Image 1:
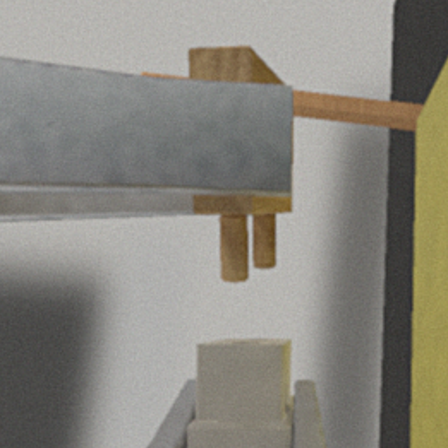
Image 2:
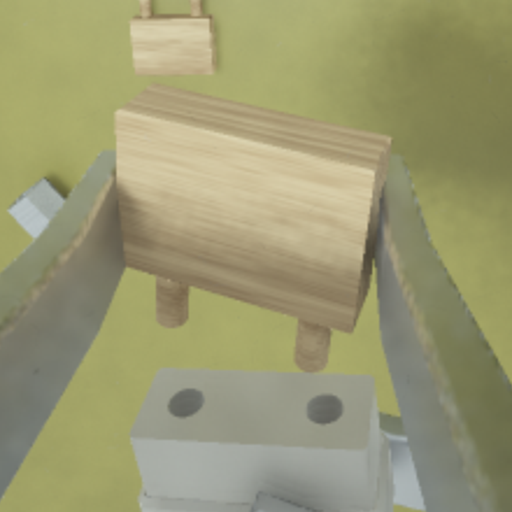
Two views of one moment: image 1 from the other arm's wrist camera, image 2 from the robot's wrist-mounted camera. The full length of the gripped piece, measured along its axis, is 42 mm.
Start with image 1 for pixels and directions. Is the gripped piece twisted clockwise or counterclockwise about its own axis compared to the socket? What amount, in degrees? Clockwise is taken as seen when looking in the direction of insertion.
Clockwise, 9°
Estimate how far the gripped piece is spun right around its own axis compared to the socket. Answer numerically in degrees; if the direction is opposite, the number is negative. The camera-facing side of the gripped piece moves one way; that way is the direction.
-9
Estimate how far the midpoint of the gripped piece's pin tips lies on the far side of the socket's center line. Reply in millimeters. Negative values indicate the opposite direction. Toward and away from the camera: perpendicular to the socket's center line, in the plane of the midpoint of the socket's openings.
0.3
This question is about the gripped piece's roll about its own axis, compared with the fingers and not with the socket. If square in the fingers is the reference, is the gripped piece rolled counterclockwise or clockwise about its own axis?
Clockwise
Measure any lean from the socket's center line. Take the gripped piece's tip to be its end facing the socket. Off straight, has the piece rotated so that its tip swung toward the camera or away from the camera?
Away from the camera
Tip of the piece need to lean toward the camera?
Yes
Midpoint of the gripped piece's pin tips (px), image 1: [251, 274]
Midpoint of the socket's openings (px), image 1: [251, 341]
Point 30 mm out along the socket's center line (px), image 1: [252, 204]
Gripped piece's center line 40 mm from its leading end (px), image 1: [248, 80]
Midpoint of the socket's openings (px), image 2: [254, 405]
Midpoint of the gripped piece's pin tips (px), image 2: [239, 340]
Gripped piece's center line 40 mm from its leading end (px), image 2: [253, 132]
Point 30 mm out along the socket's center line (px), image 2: [227, 265]
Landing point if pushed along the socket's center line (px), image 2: [252, 406]
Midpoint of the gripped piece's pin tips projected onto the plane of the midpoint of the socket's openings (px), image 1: [250, 341]
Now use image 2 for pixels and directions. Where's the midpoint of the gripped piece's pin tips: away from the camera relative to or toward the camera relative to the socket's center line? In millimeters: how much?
Toward, 0.1 mm
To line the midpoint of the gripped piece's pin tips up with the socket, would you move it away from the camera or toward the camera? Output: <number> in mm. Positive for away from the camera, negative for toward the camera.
0.1
